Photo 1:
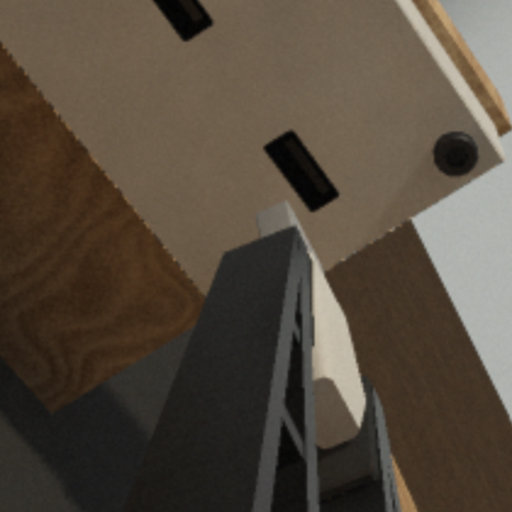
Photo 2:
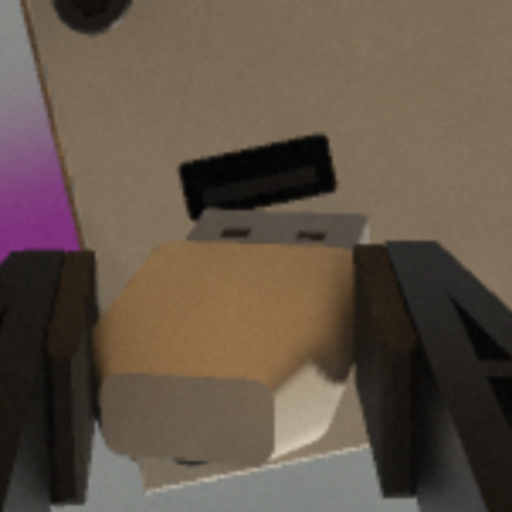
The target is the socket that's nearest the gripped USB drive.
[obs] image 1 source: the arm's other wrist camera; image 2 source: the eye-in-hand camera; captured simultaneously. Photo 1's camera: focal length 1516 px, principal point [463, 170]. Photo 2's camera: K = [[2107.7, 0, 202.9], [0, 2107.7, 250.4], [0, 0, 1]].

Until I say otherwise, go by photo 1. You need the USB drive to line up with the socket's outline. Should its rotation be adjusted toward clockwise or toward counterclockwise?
It should be adjusted toward counterclockwise.
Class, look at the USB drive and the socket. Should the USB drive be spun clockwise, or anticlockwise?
anticlockwise
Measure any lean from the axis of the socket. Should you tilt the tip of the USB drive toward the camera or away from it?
away
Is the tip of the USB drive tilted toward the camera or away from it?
toward
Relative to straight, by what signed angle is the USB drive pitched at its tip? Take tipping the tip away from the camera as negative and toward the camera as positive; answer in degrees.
+10.4°
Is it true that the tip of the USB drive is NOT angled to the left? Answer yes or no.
no
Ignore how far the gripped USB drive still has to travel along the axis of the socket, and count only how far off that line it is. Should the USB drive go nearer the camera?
No
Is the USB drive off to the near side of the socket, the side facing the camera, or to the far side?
near
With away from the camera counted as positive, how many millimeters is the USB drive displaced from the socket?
-0.7 mm
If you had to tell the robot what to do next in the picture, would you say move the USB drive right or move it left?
I'd say move it right.
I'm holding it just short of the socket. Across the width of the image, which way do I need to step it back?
To the right.
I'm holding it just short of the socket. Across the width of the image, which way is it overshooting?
To the left.
